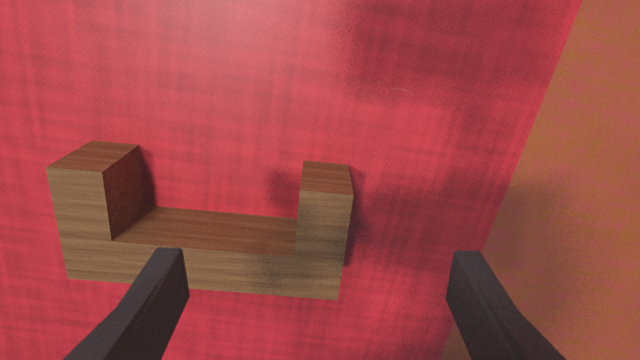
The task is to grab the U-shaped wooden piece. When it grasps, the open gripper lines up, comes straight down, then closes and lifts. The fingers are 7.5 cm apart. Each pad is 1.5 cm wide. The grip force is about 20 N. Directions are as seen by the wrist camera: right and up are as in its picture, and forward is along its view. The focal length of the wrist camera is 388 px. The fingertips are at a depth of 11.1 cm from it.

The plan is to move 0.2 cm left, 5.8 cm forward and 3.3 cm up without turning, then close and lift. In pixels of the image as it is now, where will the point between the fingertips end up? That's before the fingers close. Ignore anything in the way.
(313, 165)

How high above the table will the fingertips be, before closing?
1.9 cm

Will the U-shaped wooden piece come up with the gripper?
Yes.
